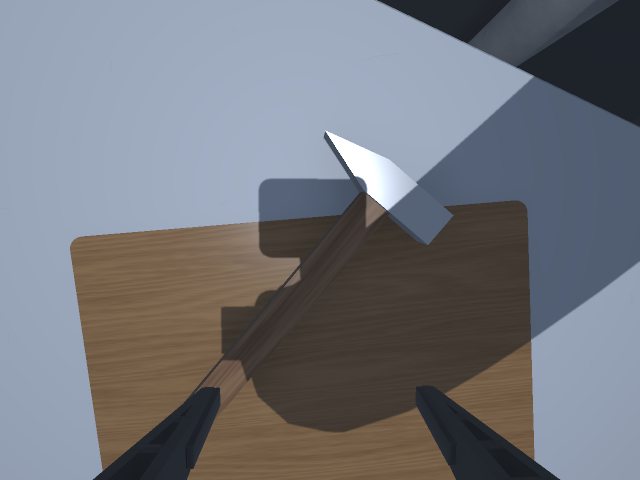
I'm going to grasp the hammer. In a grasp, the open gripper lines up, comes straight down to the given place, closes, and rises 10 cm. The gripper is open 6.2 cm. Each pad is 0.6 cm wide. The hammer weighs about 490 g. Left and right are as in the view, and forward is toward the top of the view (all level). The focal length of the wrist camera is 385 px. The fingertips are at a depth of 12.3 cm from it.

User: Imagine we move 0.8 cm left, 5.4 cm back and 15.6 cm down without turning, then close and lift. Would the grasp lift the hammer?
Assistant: No

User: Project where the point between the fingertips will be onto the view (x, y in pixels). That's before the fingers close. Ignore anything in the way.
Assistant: (301, 359)

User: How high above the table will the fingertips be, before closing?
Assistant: 0.9 cm

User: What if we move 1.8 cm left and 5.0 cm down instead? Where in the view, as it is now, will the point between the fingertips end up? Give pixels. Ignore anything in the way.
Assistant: (275, 340)

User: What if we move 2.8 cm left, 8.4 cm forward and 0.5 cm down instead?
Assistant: (226, 127)
